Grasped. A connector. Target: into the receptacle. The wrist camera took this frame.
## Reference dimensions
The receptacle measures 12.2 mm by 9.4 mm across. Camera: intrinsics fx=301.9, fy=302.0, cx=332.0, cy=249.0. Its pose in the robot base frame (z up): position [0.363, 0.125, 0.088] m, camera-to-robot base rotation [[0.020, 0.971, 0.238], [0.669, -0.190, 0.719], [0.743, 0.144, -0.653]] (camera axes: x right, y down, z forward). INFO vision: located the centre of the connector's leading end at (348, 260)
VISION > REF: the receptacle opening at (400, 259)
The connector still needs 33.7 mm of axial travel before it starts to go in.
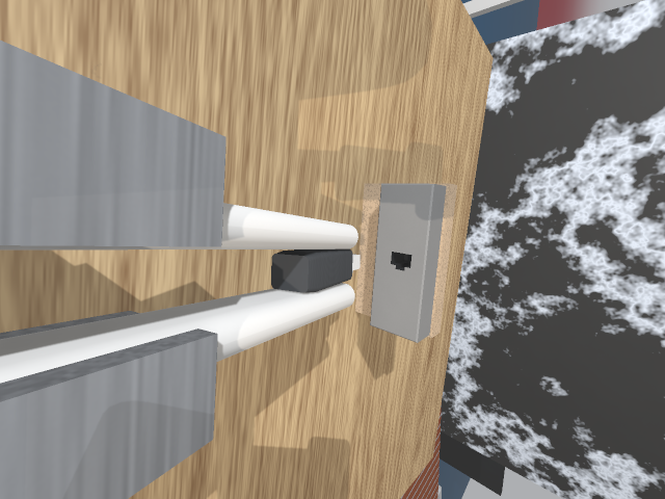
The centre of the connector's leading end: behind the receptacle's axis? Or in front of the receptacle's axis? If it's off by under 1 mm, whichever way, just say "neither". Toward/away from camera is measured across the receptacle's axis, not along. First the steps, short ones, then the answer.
Tip at (348, 260), receptacle at (400, 259)
Gap along the axis ≈ 33.7 mm
Pushed straight in, it lands at (386, 254)
Its miss has a component of 13.4 px away from the viewer
Scale that way ≈ 1.58 px/mm
Offset = 13.4 / 1.58 = 8.5 mm
Answer: Behind

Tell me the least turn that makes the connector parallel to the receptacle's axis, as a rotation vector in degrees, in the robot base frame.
[16, -2, 4]

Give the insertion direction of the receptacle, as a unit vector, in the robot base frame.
[0.12, 0.99, 0.00]

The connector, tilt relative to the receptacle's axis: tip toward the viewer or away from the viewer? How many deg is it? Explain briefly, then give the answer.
Tip at (348, 260)
50 mm back along its center line: (291, 272)
If it were straight, that would be at (260, 275)
The difference has a component of 25.3 px toward the viewer
At about 1.77 px/mm, that's 25.3 / 1.77 = 14.3 mm
Its rear end leans asin(14.3 / 50) = 17° that way, so its tip points away from the viewer
Answer: 17 deg away

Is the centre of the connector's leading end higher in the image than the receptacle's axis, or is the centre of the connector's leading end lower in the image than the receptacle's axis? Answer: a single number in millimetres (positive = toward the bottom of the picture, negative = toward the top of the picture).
-4.3

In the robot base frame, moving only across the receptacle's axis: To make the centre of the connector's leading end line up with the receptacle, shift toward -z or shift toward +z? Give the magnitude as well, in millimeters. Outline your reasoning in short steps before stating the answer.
Move toward the bottom of the picture ≈ 4.3 mm, along [0.94, -0.11, 0.32]
Move away from the viewer ≈ -8.5 mm, along [0.31, -0.04, -0.95]
z: 4.3 × 0.32 + -8.5 × -0.95 = 9.5 mm
Answer: 9.5 mm +z
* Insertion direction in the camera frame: [0.67, -0.08, 0.74]
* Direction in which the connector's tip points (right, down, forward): [0.43, -0.04, 0.90]
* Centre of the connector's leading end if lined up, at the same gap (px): (364, 267)
